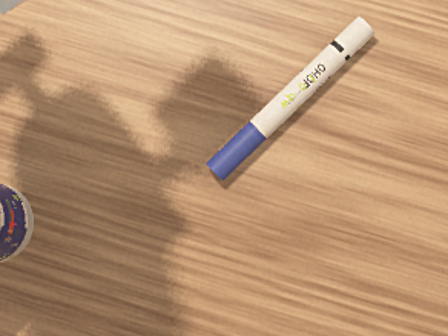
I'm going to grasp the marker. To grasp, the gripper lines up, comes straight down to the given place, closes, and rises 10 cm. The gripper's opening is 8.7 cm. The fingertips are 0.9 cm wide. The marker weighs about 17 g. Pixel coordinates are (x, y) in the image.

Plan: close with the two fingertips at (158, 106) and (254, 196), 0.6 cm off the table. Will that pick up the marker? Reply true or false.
true
